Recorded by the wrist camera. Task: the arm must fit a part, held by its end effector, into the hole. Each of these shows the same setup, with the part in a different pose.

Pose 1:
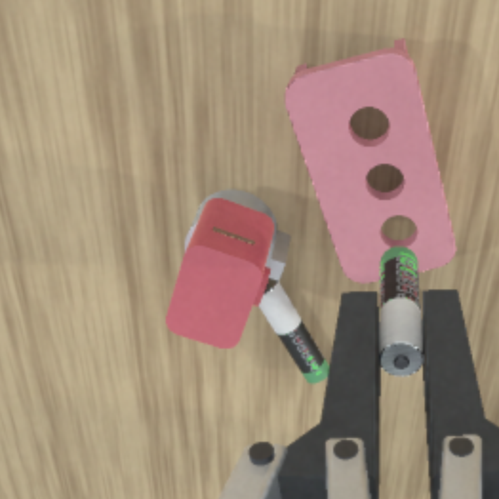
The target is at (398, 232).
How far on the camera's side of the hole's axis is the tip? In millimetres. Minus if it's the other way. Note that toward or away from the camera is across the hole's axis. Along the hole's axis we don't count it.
3.5

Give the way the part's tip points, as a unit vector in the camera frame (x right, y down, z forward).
[-0.02, -0.62, 0.78]

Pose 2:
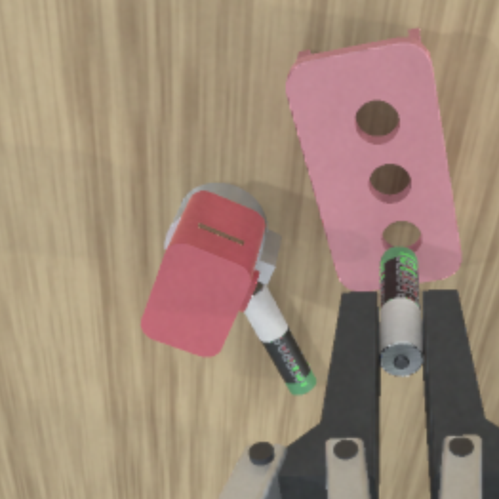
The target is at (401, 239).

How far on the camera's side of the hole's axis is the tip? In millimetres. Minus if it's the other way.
-4.1

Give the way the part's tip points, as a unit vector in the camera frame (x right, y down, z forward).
[-0.02, -0.62, 0.78]

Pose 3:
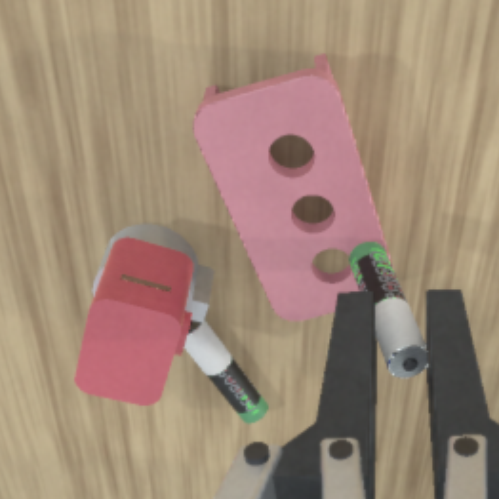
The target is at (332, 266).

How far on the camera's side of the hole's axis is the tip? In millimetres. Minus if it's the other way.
3.1

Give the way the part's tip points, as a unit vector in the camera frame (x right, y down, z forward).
[-0.26, -0.66, 0.71]

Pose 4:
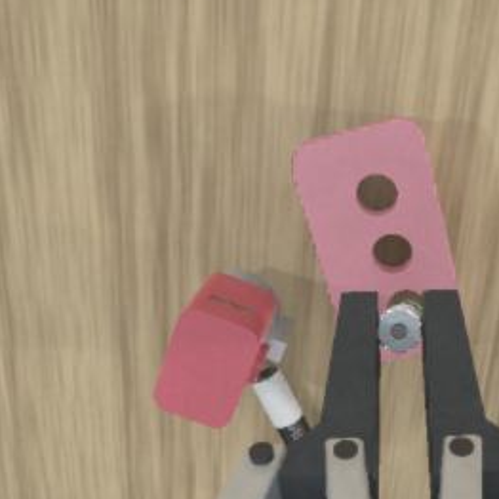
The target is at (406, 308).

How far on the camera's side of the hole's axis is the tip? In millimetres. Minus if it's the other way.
-1.5

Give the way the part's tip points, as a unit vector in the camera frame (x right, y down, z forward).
[0.04, -0.12, 0.99]

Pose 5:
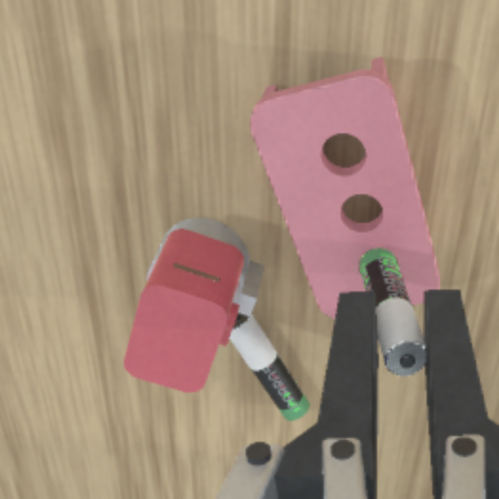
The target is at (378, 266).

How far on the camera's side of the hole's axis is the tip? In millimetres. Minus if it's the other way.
2.1

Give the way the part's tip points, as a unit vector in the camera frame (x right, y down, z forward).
[-0.18, -0.60, 0.78]

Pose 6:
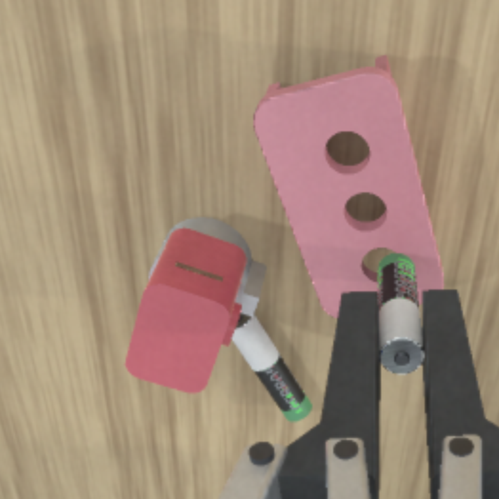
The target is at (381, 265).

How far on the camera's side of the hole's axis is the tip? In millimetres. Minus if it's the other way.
-0.9

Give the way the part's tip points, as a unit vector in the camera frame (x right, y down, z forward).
[-0.04, -0.56, 0.83]

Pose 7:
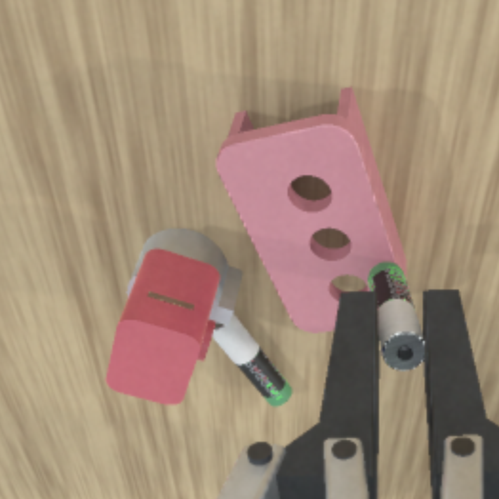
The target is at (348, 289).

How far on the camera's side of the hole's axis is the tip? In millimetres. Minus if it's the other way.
7.1

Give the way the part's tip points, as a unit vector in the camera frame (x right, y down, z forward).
[-0.12, -0.48, 0.87]

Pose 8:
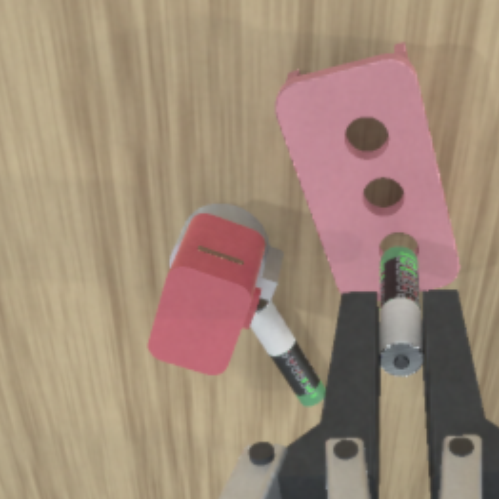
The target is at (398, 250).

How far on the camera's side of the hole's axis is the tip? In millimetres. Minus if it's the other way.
0.0

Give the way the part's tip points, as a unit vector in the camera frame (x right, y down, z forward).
[-0.02, -0.62, 0.78]
